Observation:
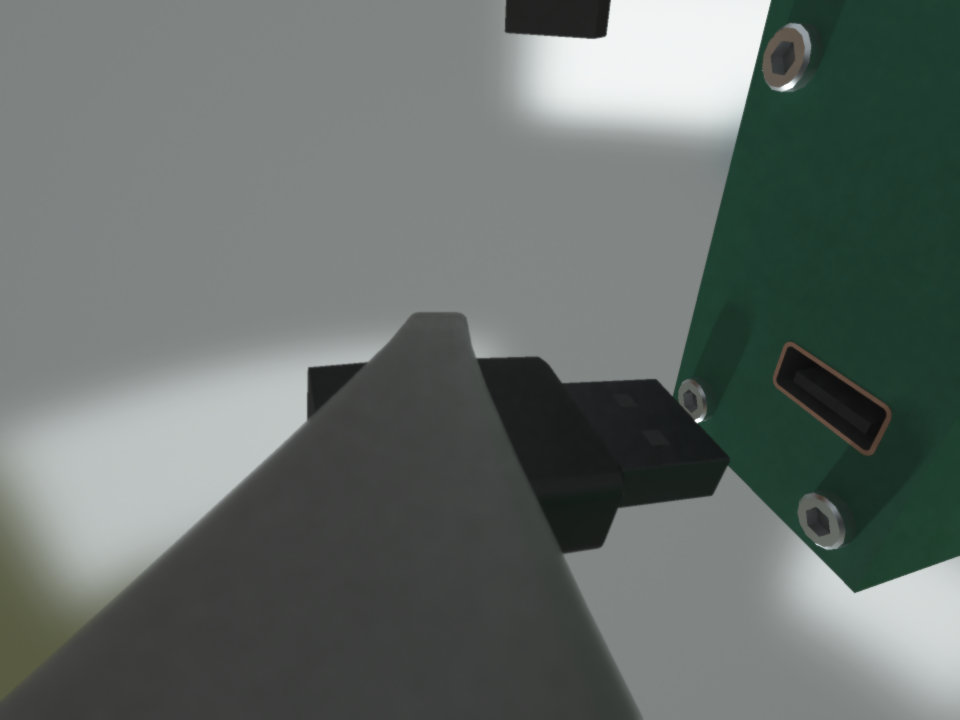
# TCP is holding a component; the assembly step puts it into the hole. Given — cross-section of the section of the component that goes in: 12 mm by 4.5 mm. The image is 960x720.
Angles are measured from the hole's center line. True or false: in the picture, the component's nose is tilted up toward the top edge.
False
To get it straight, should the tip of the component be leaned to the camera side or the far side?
Lean it 4.8° to the camera side.
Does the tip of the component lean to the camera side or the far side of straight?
It leans to the far side, by 4.8°.
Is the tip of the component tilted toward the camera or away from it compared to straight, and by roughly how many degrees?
Away from the camera, 4.8°
